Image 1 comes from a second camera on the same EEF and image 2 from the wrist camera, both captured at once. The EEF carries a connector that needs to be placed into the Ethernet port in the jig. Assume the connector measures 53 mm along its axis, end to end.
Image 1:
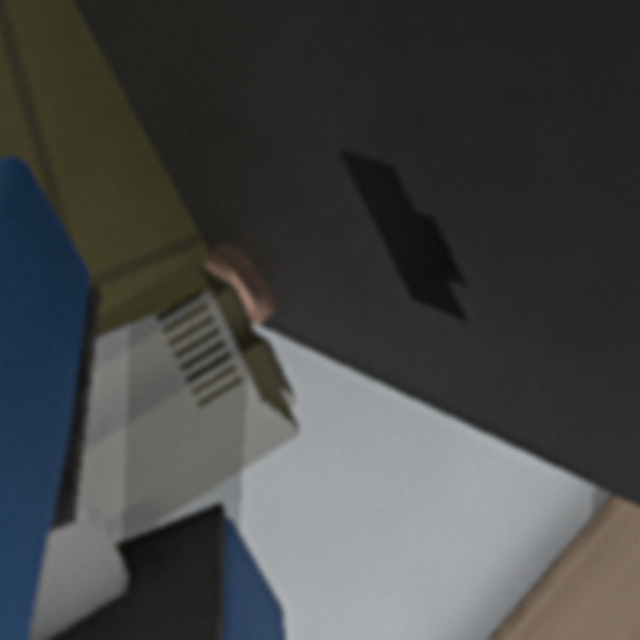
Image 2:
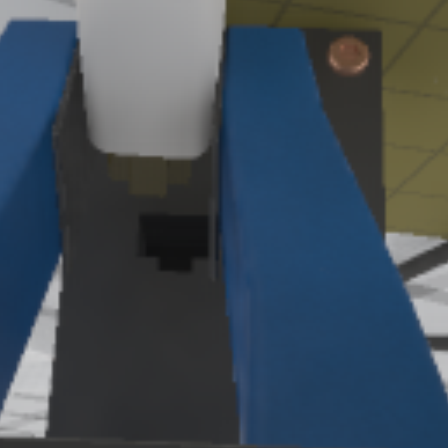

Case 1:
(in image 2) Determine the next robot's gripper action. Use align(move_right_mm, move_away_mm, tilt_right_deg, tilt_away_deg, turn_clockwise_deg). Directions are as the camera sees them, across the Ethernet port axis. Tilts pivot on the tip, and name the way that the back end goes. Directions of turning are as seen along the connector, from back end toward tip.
align(2.2, -8.3, -4, -3, -1)

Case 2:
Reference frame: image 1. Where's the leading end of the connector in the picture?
[248, 345]

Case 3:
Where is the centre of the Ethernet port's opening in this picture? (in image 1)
[403, 235]

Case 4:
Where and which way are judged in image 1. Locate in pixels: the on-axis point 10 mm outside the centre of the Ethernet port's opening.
[279, 328]

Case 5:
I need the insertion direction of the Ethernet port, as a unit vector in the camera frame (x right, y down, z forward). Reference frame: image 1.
[0.78, -0.59, 0.18]

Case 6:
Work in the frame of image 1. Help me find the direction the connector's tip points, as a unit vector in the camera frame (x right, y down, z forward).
[0.84, -0.52, 0.15]

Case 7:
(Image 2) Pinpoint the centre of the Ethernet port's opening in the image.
[176, 236]

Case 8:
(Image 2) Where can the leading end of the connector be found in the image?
[151, 162]

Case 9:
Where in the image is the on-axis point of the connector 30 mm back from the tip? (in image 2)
[152, 52]

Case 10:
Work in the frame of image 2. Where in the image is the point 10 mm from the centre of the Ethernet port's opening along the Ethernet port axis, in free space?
[173, 212]

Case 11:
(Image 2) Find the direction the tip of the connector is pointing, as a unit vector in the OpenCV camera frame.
[-0.06, 0.47, 0.88]

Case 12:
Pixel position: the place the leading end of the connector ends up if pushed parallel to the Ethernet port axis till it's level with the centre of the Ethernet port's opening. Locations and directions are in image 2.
[155, 187]

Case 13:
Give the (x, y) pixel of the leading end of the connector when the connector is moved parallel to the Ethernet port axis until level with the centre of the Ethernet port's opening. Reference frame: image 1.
[364, 259]
